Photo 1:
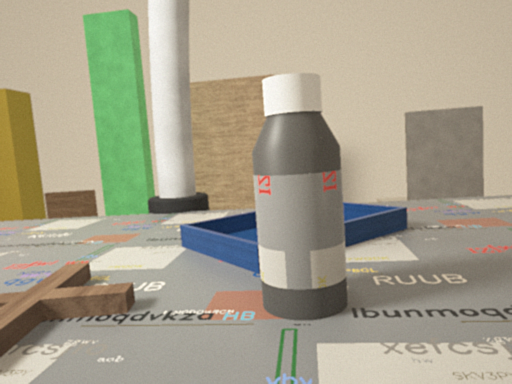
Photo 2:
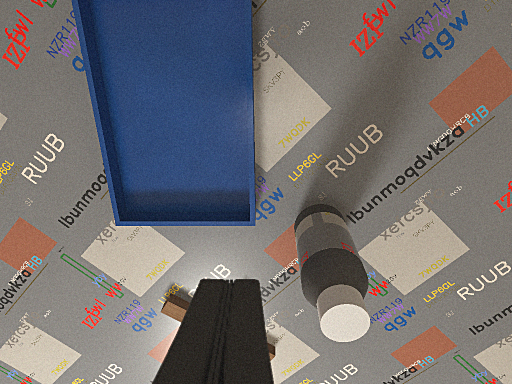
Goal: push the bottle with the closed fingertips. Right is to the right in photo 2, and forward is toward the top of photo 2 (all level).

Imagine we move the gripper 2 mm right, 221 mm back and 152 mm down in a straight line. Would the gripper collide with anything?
No.
